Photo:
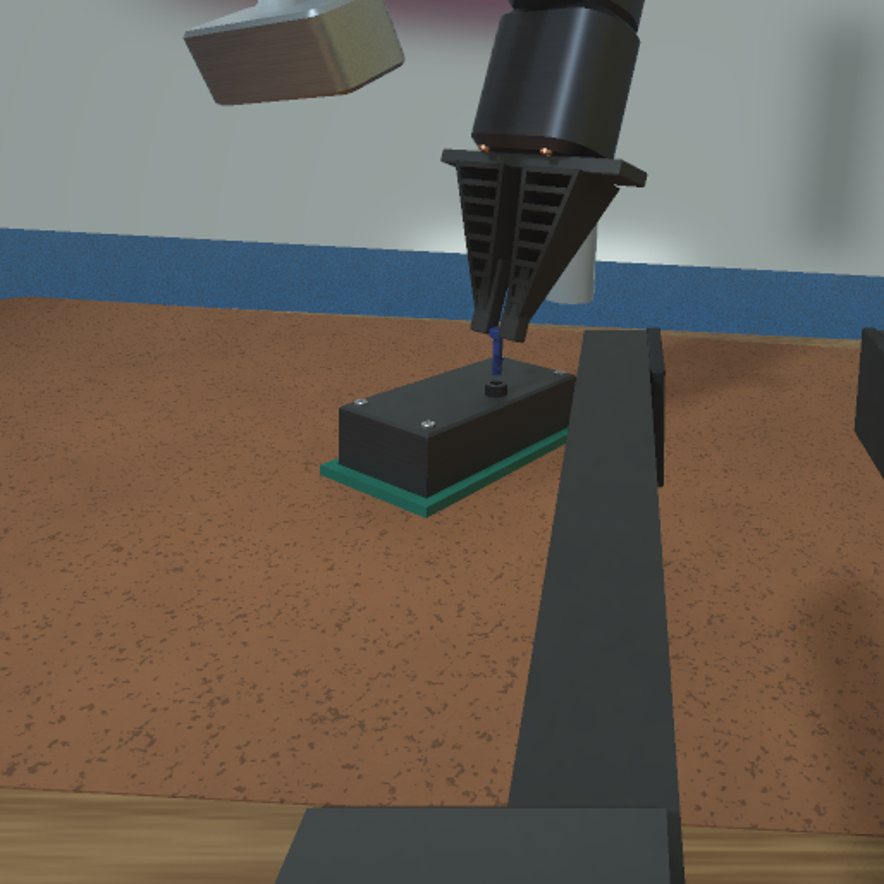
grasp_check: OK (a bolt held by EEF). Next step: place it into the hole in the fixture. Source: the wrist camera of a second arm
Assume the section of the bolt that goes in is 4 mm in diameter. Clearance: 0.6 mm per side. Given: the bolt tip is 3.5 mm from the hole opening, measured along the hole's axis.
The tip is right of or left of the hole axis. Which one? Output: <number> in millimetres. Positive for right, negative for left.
0
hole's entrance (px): (496, 382)
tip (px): (496, 374)
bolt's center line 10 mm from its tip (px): (497, 350)
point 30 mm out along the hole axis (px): (499, 310)
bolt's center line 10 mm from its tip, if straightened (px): (497, 350)
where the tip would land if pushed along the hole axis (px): (496, 383)
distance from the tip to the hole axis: 0 mm
